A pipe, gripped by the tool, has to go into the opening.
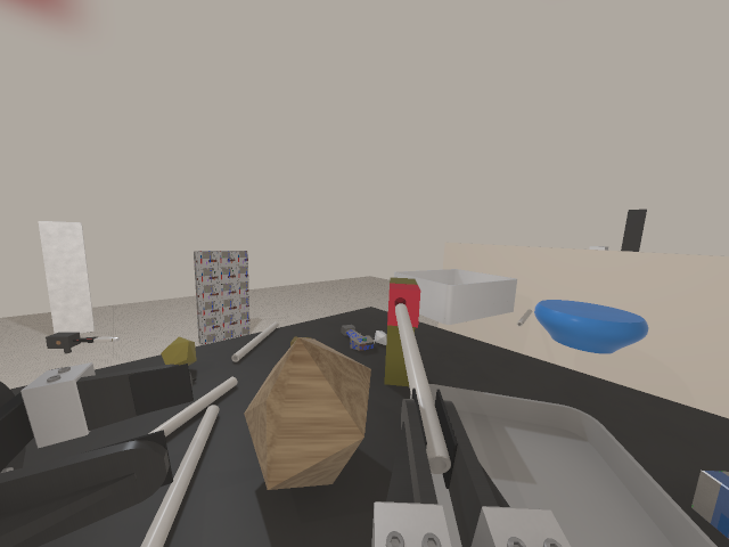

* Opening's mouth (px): (400, 303)
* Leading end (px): (400, 308)
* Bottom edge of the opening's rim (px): (400, 308)
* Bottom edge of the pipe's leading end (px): (400, 314)
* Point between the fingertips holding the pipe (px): (423, 408)
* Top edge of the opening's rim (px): (400, 297)
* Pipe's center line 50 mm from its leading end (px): (410, 349)
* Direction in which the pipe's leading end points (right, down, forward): [0.02, -0.33, 0.94]
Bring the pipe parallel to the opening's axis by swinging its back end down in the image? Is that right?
No
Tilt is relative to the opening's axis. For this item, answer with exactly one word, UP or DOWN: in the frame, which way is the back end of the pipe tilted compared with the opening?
DOWN
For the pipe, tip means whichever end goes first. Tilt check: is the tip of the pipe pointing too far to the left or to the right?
left
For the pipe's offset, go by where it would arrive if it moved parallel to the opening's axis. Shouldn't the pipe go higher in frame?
No
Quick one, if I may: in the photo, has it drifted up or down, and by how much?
Up, 2.8 mm
